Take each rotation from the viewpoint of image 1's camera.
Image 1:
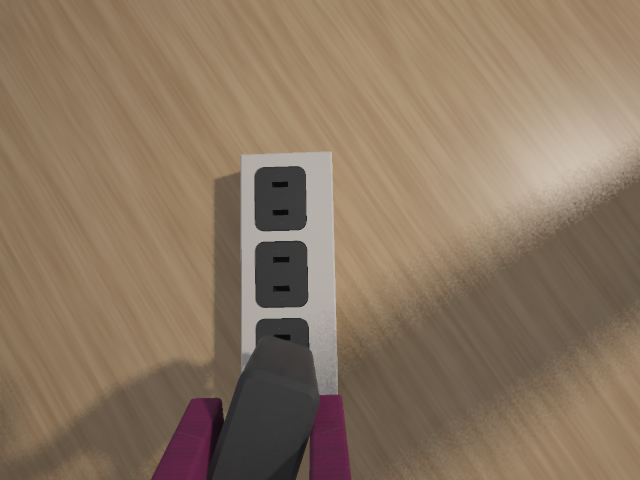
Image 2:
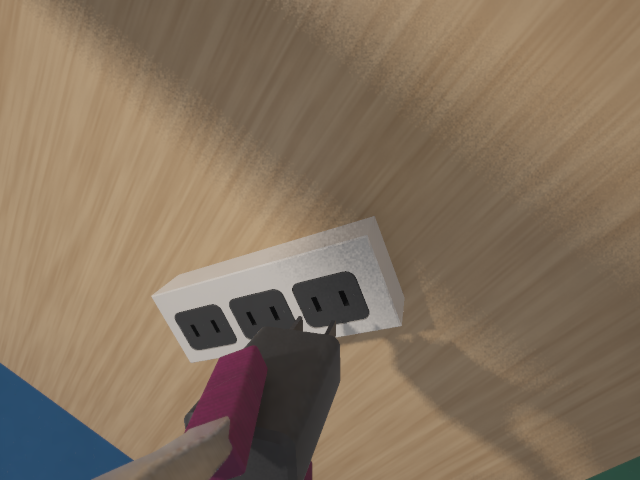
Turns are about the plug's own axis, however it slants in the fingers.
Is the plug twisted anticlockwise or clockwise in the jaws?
clockwise
